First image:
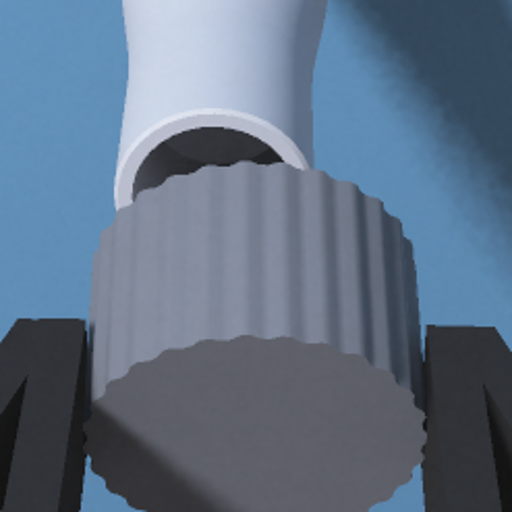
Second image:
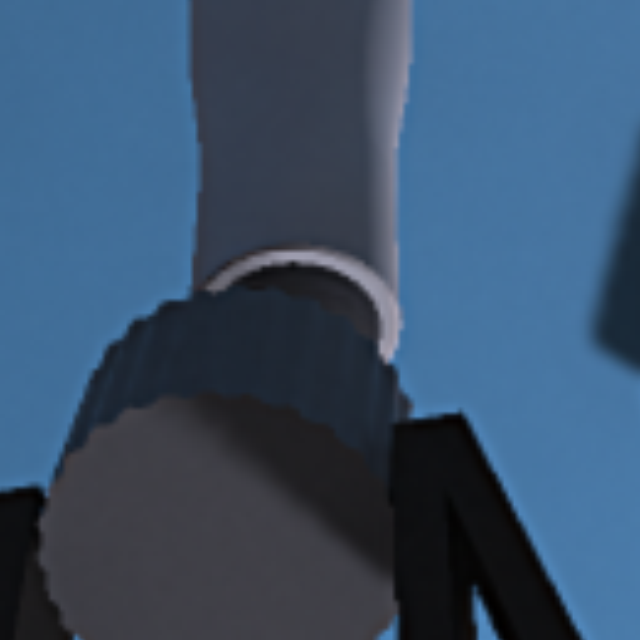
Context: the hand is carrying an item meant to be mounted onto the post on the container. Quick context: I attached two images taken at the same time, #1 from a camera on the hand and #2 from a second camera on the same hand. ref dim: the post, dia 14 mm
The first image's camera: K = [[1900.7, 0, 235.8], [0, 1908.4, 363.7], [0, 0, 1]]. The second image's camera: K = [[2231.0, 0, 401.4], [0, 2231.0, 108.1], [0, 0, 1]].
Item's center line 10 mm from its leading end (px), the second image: (229, 523)

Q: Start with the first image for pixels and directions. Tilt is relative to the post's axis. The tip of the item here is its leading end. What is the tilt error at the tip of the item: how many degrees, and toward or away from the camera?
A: 15.0° toward the camera
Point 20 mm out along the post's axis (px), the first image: (205, 375)
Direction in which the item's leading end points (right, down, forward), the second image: [0.05, -0.36, 0.93]
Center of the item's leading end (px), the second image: (248, 438)
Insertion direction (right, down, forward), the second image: [-0.03, -0.58, 0.81]
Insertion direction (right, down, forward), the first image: [0.02, -0.61, 0.80]
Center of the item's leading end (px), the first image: (253, 273)
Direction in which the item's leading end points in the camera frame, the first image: [0.00, -0.79, 0.61]
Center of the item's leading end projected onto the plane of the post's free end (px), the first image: (255, 197)
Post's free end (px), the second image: (294, 329)
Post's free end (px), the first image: (214, 198)
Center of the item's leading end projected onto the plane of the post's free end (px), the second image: (252, 339)
